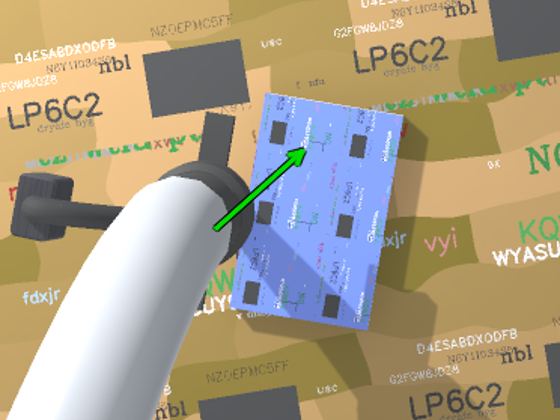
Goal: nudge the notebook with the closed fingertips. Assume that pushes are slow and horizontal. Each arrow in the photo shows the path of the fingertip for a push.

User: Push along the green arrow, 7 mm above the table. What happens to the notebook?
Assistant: It slides, and turns clockwise by about 20° (seen from above).
